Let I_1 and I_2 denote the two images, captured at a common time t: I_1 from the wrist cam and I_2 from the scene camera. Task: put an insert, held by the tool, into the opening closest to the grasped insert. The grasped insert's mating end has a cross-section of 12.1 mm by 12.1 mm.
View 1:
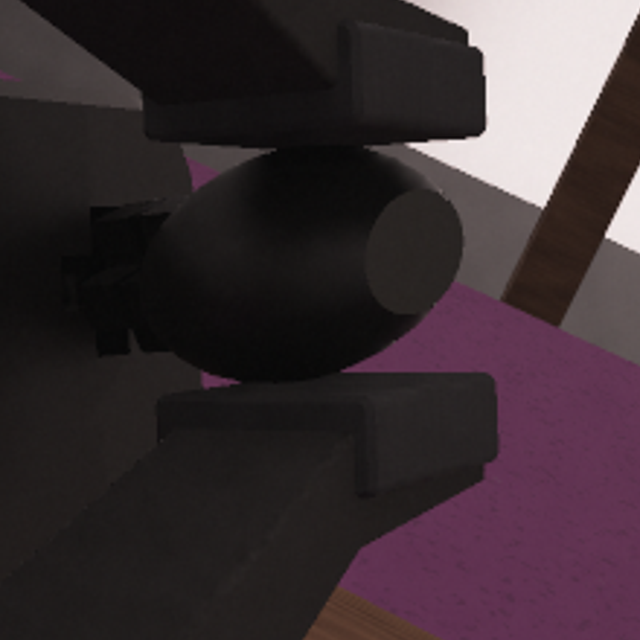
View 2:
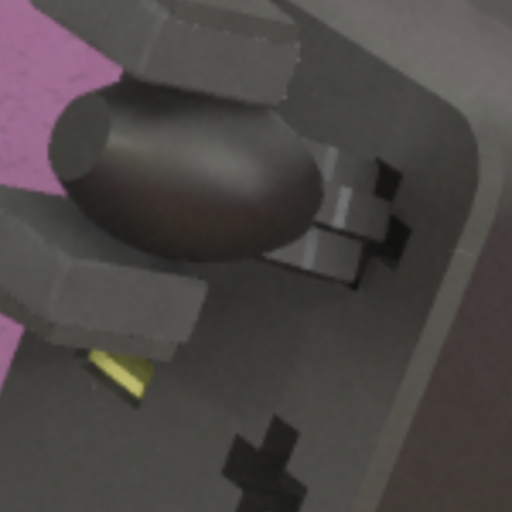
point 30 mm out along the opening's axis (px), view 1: (422, 270)
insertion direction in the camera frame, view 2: [0.74, 0.14, 0.65]
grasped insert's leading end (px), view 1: (130, 279)
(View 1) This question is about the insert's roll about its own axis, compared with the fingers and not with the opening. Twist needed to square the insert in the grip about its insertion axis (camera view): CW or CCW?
CW
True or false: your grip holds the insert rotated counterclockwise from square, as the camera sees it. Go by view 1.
True
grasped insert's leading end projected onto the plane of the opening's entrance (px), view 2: (369, 225)
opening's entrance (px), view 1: (110, 281)
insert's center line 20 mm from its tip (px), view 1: (299, 262)
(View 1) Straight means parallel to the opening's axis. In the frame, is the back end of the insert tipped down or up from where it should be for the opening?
up
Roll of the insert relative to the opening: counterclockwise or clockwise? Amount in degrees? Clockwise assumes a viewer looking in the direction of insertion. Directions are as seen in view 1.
22 deg counterclockwise
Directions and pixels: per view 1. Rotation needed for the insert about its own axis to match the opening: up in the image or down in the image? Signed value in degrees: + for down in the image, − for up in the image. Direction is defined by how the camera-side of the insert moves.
-22
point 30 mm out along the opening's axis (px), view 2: (130, 179)
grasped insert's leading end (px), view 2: (357, 223)
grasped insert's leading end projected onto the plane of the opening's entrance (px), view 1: (114, 280)
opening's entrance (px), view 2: (366, 224)
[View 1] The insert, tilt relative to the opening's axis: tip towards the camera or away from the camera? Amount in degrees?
12 deg away
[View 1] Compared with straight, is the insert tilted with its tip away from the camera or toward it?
It's tilted with its tip away from the camera.
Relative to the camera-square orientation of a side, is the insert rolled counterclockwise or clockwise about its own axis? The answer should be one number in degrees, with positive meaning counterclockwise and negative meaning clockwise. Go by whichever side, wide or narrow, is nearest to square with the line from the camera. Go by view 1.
20
